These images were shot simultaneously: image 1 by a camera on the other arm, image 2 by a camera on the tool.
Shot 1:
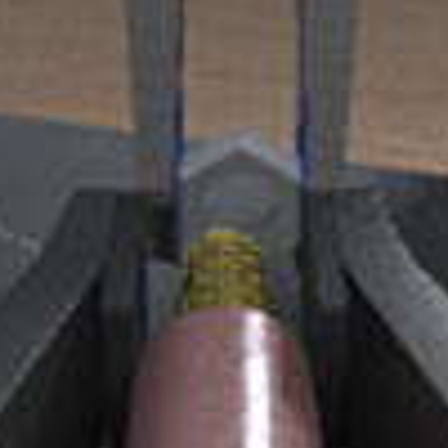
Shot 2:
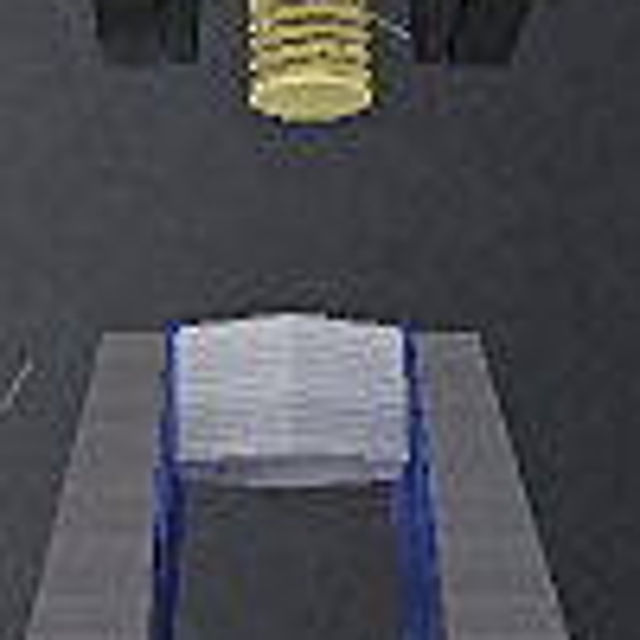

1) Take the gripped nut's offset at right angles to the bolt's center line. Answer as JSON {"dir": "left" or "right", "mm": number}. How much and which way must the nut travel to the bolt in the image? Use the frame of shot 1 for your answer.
{"dir": "left", "mm": 1.7}
